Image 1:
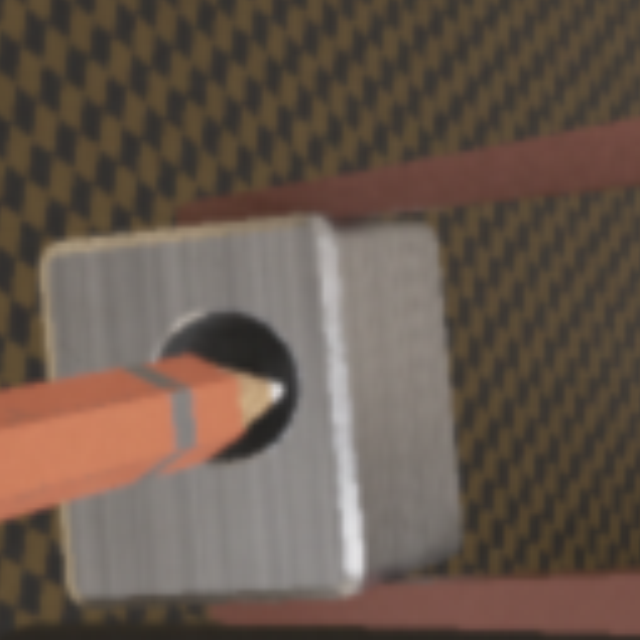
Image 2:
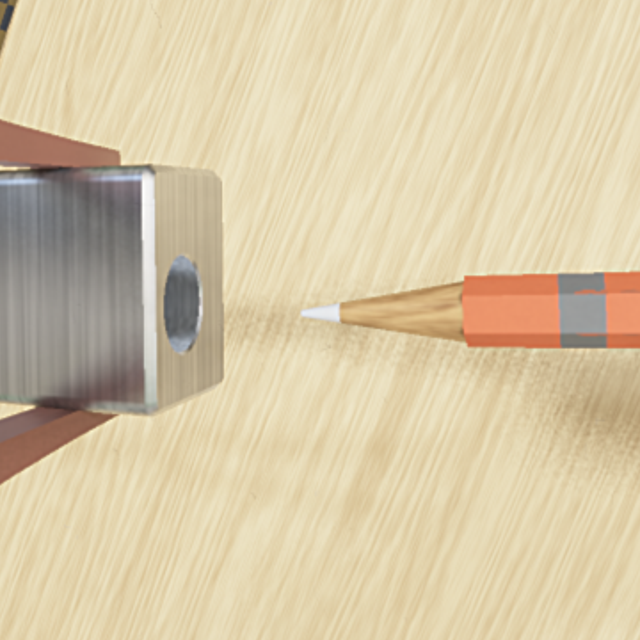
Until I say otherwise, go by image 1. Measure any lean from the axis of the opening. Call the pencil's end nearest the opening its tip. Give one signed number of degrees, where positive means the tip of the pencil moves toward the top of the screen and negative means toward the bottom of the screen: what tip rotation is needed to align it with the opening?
-2
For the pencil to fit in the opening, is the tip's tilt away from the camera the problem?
No
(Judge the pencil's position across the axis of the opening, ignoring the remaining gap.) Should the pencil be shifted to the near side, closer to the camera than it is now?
No
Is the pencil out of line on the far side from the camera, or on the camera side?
On the camera side, 12 mm.
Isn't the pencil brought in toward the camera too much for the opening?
Yes
